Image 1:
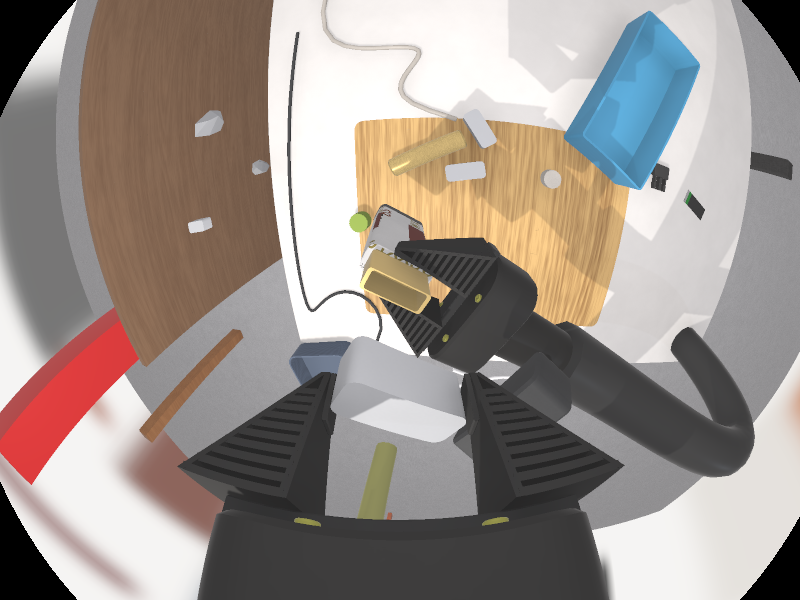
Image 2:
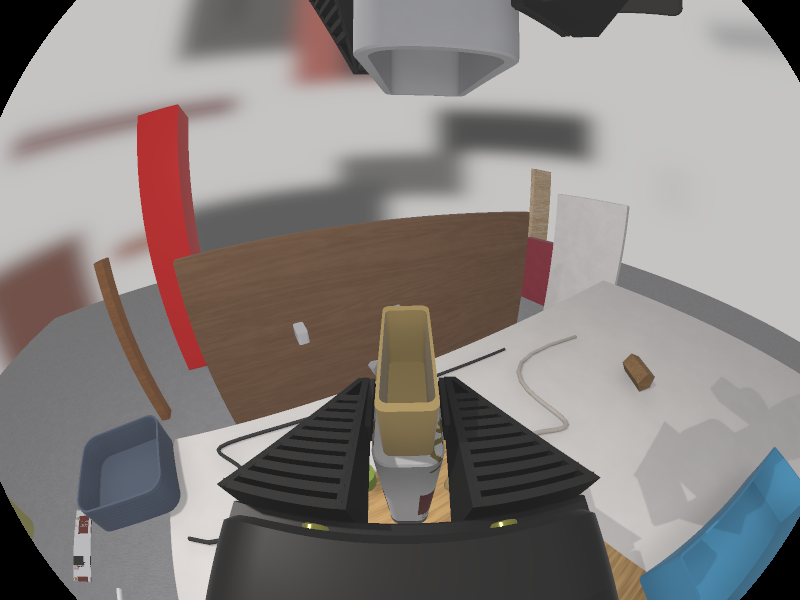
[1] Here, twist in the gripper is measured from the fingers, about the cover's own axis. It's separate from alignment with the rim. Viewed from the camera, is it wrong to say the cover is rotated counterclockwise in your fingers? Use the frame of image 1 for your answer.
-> Yes
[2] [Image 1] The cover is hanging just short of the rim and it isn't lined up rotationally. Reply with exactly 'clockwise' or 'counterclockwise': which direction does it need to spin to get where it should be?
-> counterclockwise
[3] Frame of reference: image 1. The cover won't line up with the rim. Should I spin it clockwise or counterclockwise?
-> Spin it 2.0° counterclockwise.
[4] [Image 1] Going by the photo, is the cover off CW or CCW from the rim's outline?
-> It's off 2.0° CW.
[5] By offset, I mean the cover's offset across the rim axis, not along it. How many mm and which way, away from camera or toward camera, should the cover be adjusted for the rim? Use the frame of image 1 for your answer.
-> 3.3 mm away from the camera.
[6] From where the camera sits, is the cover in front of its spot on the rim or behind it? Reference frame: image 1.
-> in front
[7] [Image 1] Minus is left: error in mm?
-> 2.8 mm
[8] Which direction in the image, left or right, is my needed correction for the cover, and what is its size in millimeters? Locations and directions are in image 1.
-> Left, 2.8 mm
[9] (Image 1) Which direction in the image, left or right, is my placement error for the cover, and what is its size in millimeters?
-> Right, 2.8 mm
